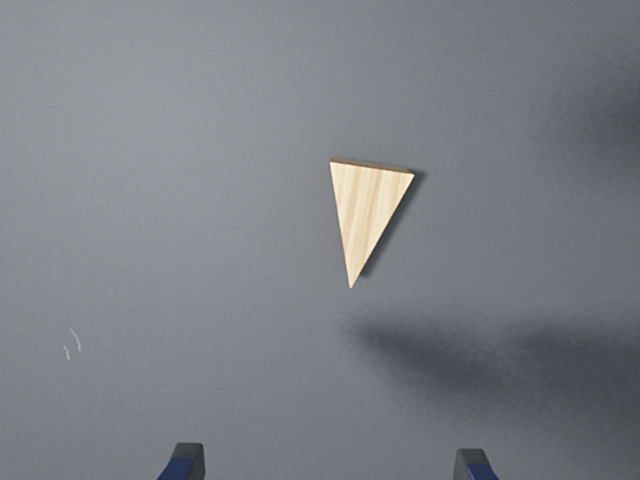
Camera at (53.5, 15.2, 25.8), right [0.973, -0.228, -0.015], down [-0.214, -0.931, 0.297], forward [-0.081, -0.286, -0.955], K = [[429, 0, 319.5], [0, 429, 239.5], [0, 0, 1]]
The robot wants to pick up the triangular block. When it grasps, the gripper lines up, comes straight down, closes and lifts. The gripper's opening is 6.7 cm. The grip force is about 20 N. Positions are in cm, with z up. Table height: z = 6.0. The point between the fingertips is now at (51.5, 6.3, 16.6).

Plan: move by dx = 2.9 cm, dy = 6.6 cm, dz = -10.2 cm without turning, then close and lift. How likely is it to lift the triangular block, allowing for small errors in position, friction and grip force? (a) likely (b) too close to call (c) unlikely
b

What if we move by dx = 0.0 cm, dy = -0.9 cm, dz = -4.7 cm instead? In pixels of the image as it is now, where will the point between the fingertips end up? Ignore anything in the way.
(333, 382)

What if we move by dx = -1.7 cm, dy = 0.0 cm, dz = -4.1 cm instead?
(282, 380)

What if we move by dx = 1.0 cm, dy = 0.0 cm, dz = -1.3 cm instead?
(362, 420)

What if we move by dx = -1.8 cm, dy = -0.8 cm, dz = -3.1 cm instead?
(283, 418)

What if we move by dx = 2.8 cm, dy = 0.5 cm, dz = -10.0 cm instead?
(381, 279)
